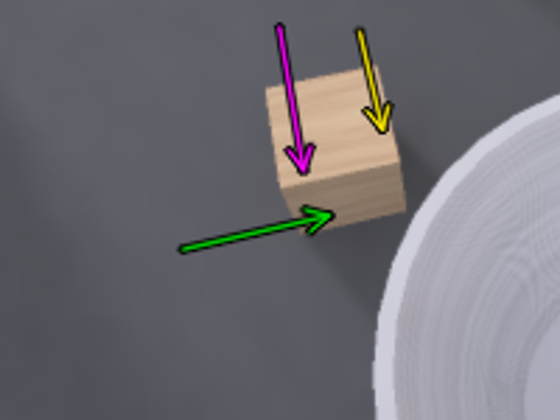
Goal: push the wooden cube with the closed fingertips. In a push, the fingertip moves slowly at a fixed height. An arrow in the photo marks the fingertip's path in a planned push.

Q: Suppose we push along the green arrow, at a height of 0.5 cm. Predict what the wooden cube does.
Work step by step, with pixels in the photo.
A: The push goes from [182, 249] to [329, 215].
In the photo, it goes mostly right.
The center of mass is at [338, 151]. Projected to the push's height, it's at [343, 168].
The push's line passes below the center of mass.
Pushing right, below the center of mass, turns it counterclockwise.
Answer: It slides, and turns counterclockwise by about 60° (seen from above).
